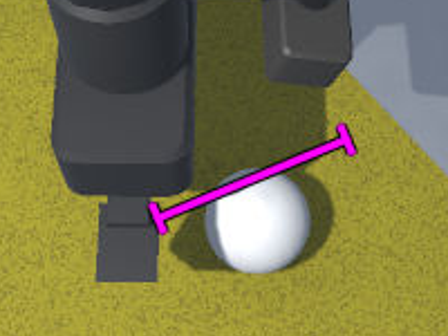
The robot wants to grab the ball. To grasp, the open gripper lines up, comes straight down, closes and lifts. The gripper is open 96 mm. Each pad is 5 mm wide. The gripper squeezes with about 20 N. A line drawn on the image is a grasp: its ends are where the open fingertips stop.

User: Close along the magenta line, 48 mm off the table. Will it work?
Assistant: No.
